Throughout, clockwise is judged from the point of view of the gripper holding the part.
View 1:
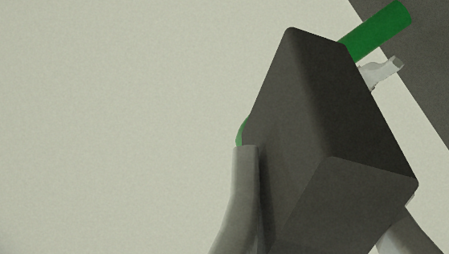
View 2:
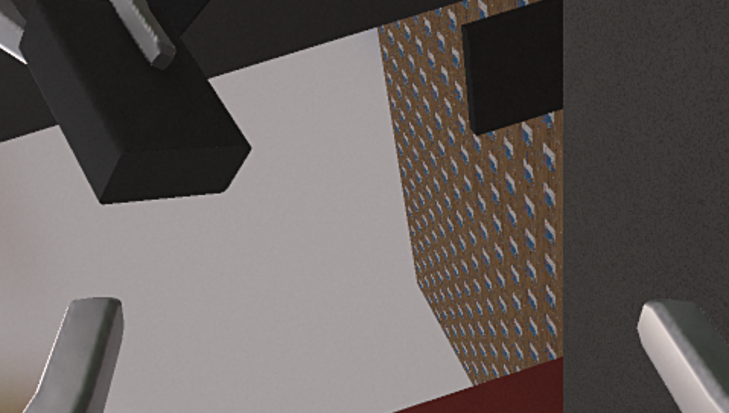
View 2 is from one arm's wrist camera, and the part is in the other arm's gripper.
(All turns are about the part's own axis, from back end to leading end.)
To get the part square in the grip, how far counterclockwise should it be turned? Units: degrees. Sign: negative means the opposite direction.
+19
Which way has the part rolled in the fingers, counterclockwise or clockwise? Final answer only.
clockwise
